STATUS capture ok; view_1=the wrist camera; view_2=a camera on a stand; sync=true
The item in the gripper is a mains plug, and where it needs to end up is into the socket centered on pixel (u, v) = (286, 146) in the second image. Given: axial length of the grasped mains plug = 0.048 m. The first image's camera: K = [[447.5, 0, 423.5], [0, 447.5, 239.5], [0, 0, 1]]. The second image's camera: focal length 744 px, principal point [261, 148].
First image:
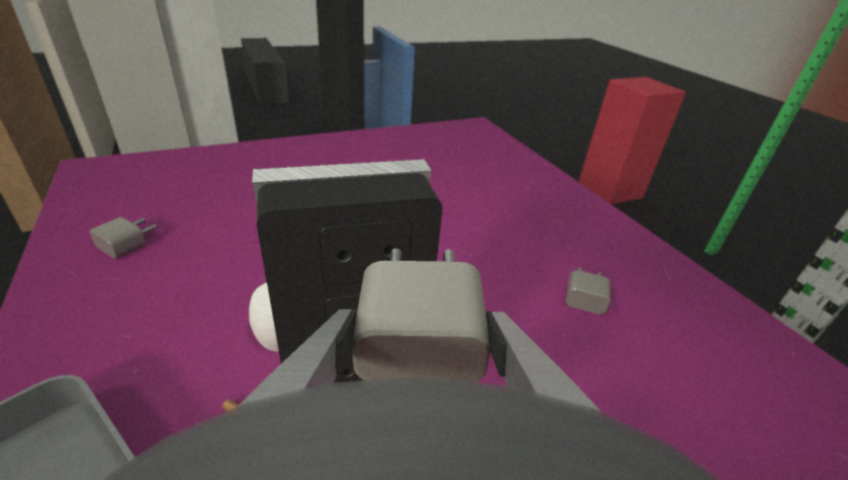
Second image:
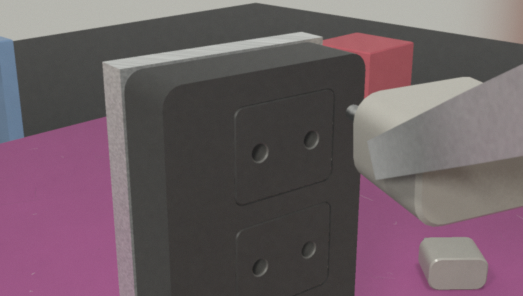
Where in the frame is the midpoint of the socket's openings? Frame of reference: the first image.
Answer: [367, 253]

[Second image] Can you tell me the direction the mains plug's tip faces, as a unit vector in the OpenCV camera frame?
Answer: [-0.35, -0.33, 0.88]

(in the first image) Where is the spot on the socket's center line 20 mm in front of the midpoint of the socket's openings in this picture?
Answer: [376, 285]

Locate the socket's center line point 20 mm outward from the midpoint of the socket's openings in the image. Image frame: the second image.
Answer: [332, 166]

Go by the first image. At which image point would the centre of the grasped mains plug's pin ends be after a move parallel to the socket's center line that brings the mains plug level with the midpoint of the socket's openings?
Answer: [407, 220]

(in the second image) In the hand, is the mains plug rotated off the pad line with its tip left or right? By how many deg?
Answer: 0°

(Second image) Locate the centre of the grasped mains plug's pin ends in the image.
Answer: [383, 106]

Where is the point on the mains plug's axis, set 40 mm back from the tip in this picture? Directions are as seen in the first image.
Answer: [421, 338]

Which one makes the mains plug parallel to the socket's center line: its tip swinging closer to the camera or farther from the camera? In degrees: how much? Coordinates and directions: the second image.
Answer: Closer, 14°

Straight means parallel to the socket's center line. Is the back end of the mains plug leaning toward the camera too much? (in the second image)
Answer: Yes

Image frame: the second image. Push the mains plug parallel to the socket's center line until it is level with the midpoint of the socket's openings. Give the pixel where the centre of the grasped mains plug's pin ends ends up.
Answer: [329, 89]

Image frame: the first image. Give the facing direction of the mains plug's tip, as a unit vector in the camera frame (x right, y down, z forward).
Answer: [0.01, -0.59, 0.81]

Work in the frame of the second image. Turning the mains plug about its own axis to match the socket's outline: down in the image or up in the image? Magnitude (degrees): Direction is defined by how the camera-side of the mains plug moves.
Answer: Up, 3°

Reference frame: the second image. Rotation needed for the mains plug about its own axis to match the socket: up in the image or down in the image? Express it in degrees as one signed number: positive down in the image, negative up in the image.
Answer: -3

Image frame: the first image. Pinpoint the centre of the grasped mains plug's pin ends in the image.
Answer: [422, 253]

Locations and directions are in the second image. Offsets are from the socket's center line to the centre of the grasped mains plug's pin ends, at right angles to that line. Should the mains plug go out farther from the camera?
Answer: No

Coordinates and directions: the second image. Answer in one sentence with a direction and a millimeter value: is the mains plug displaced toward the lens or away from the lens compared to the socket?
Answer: It is displaced 8 mm away from the lens.
